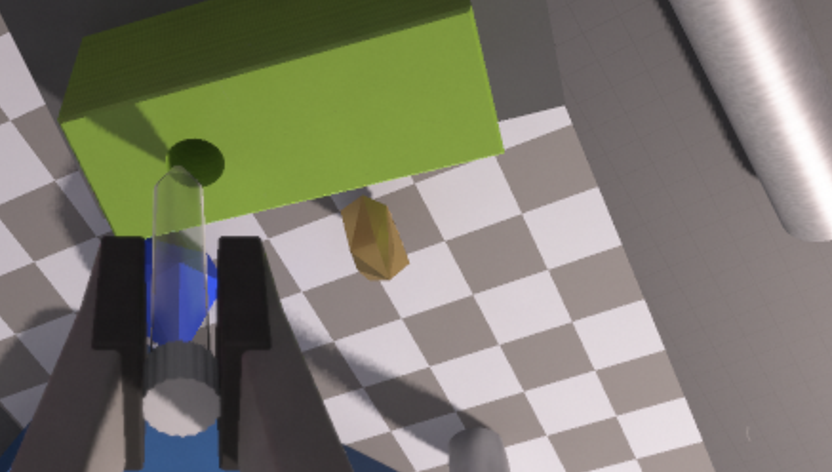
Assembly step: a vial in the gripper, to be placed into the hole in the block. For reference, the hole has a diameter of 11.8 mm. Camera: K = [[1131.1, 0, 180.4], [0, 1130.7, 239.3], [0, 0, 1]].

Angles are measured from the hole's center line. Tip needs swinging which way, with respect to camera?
Toward the camera.
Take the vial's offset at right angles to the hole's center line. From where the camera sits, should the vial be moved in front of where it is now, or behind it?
in front
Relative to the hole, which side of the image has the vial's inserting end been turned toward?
Left
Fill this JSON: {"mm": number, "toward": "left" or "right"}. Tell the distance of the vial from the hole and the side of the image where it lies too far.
{"mm": 3.2, "toward": "left"}
